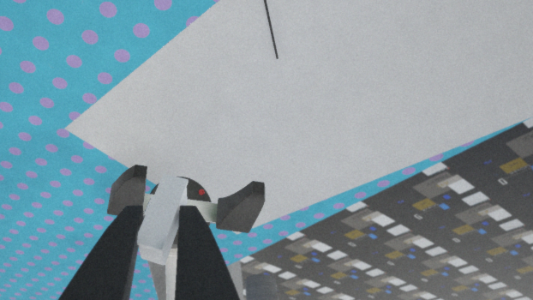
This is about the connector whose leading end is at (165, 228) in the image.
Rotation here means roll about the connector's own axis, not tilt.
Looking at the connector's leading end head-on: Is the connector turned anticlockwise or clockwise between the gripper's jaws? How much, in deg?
17° anticlockwise
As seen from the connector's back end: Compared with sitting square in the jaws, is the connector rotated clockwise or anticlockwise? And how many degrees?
17° clockwise
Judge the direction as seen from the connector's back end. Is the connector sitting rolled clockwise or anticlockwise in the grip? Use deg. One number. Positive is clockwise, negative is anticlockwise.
17
